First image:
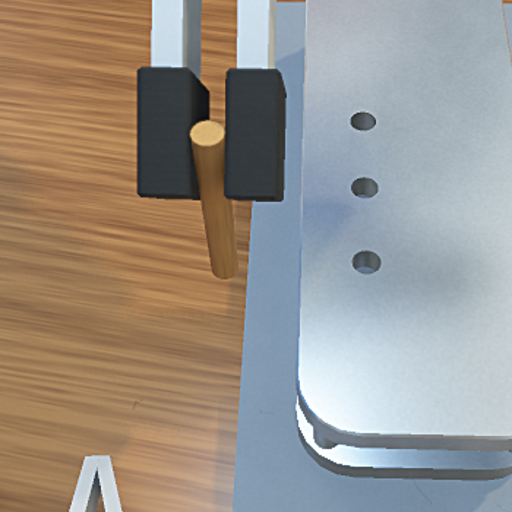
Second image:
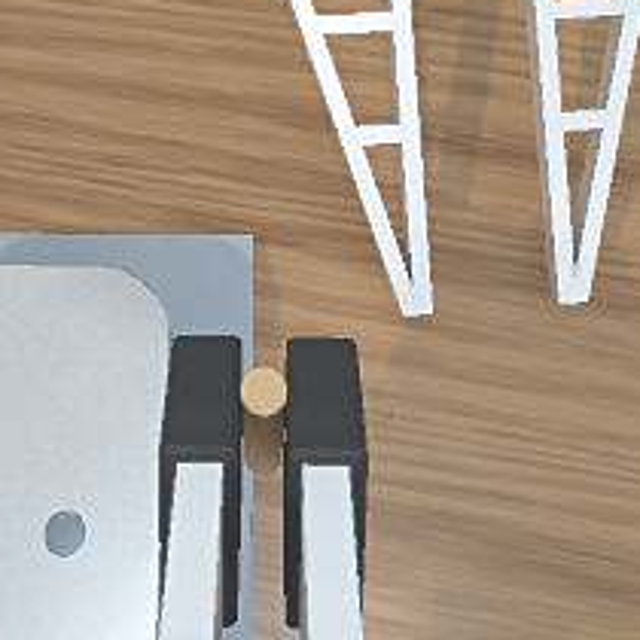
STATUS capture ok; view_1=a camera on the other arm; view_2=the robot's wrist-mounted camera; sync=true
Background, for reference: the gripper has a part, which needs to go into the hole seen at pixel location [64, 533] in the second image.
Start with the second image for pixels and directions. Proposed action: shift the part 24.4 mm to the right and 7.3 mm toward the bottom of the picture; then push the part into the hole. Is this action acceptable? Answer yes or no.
No. That move goes the wrong way. Move the part 24.4 mm to the left and 7.3 mm toward the bottom of the picture. Then slide it straight in.

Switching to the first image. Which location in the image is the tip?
(225,268)

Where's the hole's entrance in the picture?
(366,262)

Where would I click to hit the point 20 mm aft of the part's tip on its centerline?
(214,190)

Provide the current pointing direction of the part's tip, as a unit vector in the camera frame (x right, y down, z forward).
[0.02, 0.53, 0.85]

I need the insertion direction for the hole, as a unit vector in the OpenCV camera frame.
[0.02, 0.53, 0.85]

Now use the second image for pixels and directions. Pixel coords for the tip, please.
(263,455)

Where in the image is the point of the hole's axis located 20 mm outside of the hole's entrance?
(40,506)

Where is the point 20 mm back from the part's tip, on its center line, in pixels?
(263,418)

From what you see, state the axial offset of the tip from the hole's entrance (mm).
8.3

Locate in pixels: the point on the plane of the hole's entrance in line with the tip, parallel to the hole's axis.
(262,468)

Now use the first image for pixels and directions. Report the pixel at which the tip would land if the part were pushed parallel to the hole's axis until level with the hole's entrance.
(228,295)
